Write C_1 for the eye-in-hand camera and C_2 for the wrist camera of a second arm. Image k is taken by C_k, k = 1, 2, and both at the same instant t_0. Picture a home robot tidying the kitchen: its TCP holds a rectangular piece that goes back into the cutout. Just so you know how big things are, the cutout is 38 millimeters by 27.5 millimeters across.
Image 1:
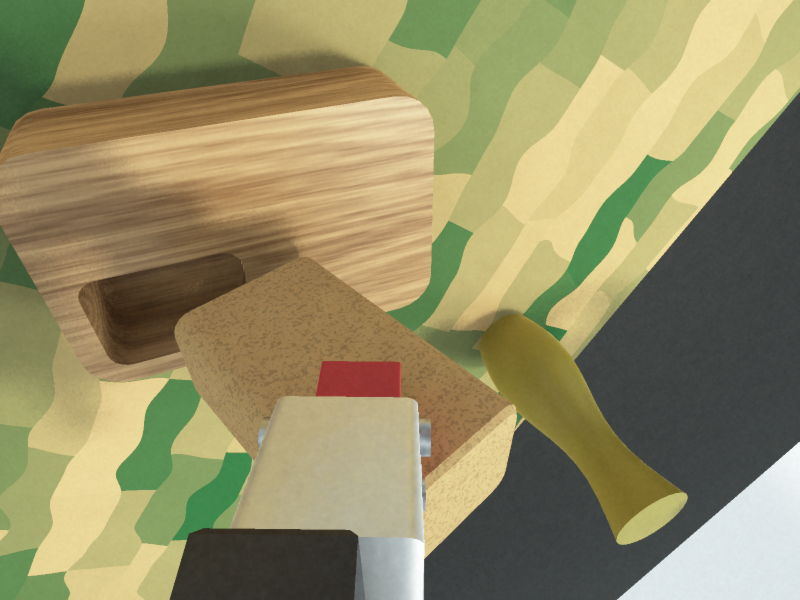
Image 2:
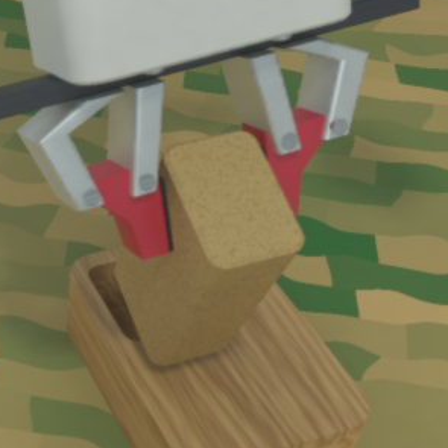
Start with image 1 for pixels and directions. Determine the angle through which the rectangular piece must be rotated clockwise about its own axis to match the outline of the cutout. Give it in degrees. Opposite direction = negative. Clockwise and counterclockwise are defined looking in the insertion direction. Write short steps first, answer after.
Across its tip, its midline runs from (188, 359) to (312, 292)
Matched to the cutout, that would run from (188, 359) to (312, 292)
So it's rolled about 0°
Final answer: 0
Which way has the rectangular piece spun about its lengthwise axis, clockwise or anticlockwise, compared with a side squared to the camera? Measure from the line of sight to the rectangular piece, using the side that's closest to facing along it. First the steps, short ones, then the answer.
Across its tip, its midline runs from (188, 359) to (312, 292)
Square to the camera, that would run from (202, 376) to (305, 274)
So it's rolled about 23° clockwise
Final answer: clockwise
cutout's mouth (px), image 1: (175, 310)
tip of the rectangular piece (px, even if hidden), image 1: (255, 323)
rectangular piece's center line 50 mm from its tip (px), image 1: (390, 450)
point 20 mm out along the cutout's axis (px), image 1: (180, 363)
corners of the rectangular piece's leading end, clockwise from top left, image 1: (173, 320), (307, 254), (318, 326), (202, 394)
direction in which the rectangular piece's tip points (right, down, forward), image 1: [-0.68, -0.47, 0.56]
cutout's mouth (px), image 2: (143, 295)
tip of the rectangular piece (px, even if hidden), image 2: (169, 305)
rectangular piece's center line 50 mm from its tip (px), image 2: (216, 225)
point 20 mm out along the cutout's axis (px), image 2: (150, 250)
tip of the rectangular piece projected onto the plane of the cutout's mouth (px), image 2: (165, 332)
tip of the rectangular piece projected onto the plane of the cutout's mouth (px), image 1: (247, 295)
